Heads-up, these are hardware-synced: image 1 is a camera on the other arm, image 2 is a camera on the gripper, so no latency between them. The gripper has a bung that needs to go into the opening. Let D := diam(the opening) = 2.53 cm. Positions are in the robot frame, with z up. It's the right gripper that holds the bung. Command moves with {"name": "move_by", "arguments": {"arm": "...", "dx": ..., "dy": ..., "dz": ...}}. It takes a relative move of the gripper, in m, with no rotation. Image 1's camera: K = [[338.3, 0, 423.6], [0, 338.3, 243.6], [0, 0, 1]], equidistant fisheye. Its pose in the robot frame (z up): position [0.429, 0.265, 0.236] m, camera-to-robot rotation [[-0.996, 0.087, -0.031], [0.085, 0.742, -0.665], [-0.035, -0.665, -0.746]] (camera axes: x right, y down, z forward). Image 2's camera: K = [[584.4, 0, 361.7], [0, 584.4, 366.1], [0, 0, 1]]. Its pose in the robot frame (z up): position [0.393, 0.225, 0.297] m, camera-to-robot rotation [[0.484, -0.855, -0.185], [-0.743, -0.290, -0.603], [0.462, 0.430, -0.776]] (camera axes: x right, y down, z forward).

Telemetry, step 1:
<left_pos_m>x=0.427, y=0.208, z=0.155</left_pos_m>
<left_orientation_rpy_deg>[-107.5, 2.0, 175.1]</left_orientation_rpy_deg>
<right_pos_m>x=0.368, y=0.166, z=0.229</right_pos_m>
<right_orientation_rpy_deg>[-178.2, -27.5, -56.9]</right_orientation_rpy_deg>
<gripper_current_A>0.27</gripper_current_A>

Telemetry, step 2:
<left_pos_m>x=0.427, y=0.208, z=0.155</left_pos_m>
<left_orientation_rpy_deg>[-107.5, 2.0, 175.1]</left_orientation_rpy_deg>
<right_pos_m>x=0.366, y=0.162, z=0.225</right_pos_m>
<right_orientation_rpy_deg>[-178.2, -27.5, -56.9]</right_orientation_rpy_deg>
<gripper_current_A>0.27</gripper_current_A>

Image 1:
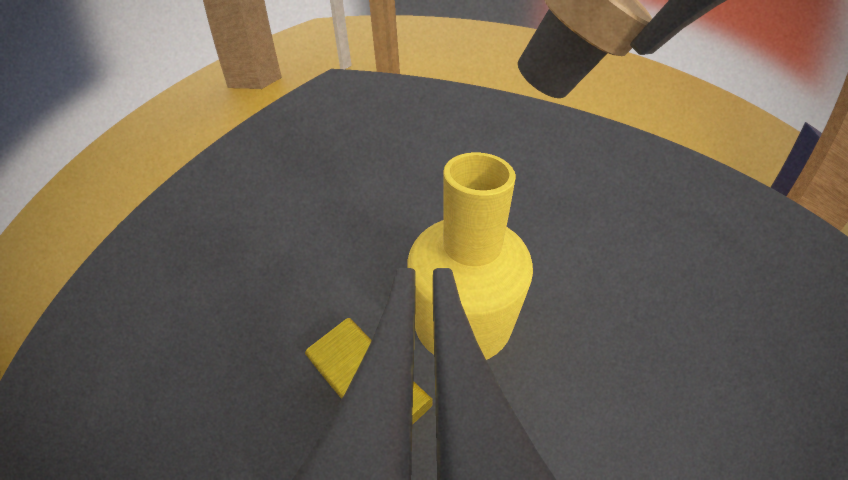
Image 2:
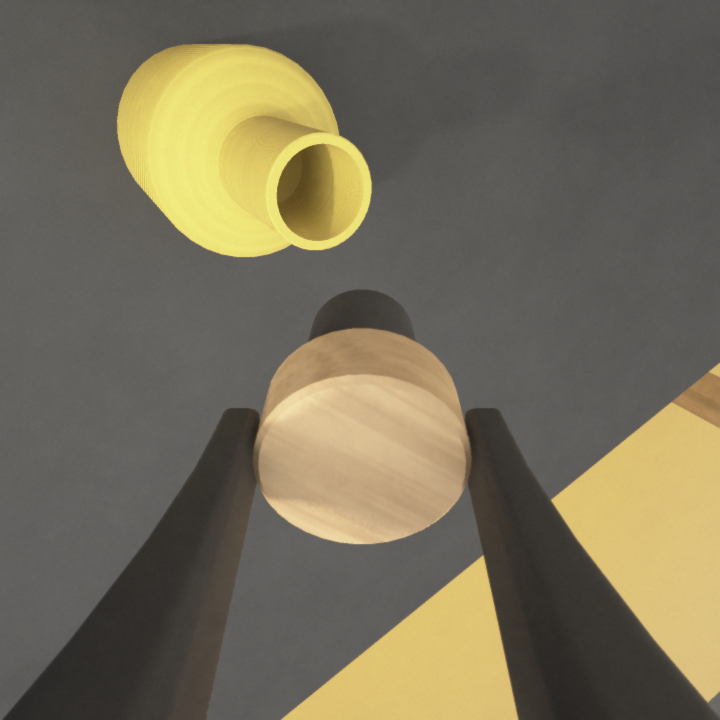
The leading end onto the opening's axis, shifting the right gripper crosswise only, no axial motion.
{"name": "move_by", "arguments": {"arm": "right", "dx": 0.023, "dy": 0.004, "dz": 0.000}}

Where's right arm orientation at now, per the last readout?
[-178.2, -27.5, -56.9]
